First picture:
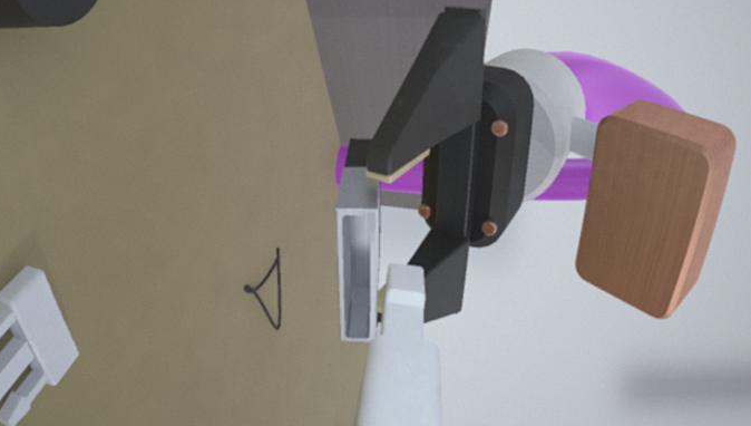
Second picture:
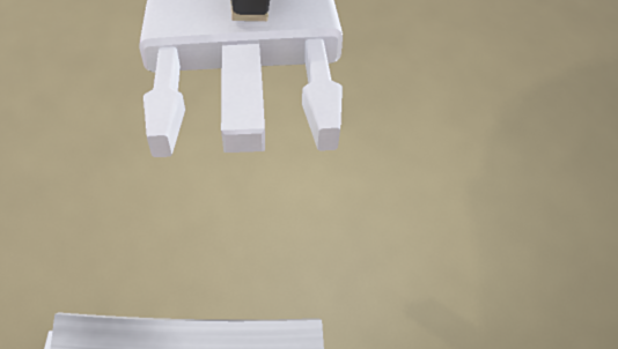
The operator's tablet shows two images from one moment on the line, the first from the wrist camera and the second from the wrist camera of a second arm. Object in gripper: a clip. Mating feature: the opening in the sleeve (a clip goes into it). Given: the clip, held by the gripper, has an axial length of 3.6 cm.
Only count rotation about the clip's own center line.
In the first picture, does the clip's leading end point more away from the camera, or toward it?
Away

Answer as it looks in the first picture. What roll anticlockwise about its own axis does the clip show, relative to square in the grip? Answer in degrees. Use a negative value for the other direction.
-7.4

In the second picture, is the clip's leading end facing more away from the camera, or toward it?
Toward

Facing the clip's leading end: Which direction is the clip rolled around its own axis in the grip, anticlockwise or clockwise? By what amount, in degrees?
Anticlockwise, 7.4°
